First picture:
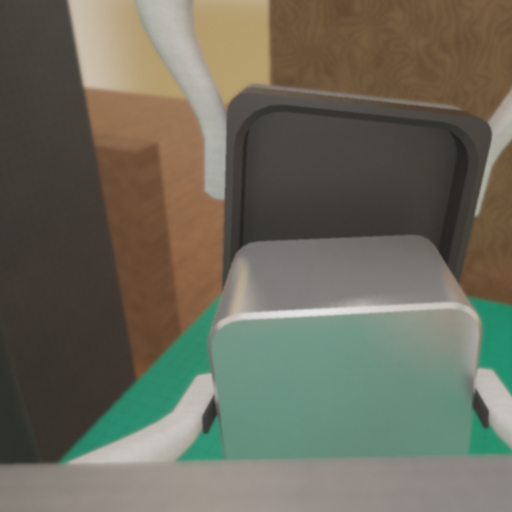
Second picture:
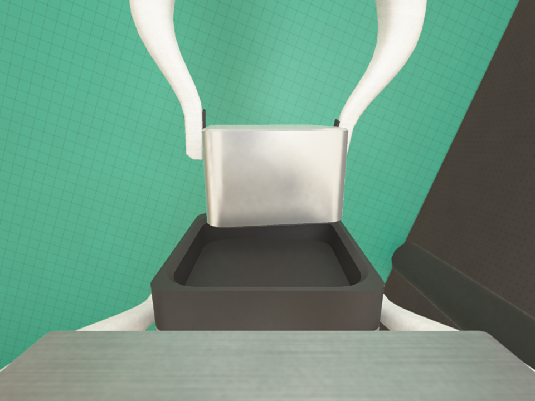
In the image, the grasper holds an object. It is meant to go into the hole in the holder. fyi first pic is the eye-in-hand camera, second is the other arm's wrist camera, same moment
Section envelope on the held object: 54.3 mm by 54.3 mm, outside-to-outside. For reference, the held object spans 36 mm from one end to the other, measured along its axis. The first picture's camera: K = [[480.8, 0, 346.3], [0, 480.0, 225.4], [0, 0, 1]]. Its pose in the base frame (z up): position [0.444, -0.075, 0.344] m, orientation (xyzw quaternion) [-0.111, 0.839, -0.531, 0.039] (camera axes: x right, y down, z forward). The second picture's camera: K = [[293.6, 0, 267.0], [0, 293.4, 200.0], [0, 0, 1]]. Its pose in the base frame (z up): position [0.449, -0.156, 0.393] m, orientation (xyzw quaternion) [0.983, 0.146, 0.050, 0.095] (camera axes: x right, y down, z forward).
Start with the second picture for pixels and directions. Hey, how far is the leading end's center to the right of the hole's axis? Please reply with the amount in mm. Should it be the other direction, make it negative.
1
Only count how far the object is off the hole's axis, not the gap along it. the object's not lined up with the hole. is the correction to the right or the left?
to the left
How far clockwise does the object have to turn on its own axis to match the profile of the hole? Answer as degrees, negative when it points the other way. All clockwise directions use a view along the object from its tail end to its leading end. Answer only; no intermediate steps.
7.4
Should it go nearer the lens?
Yes
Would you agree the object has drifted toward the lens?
No
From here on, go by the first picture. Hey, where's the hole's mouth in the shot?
(350, 231)
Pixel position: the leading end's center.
(337, 325)
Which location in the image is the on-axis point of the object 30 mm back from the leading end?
(346, 401)
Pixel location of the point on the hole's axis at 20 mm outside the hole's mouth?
(357, 263)
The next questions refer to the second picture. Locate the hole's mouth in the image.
(267, 240)
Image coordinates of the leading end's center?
(269, 205)
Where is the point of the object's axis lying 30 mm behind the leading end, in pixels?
(269, 140)
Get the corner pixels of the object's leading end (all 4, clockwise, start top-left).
(214, 193), (309, 190), (344, 222), (208, 229)
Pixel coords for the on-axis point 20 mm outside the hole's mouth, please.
(267, 190)
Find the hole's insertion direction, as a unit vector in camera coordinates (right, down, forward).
[0.00, 0.96, 0.28]
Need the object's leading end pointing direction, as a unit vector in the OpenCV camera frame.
[0.00, 0.96, 0.28]
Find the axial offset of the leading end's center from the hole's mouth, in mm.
6 mm
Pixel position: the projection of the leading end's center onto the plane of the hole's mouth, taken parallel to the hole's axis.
(269, 217)
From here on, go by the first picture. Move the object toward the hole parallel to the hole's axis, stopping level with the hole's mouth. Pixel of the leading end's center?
(336, 314)
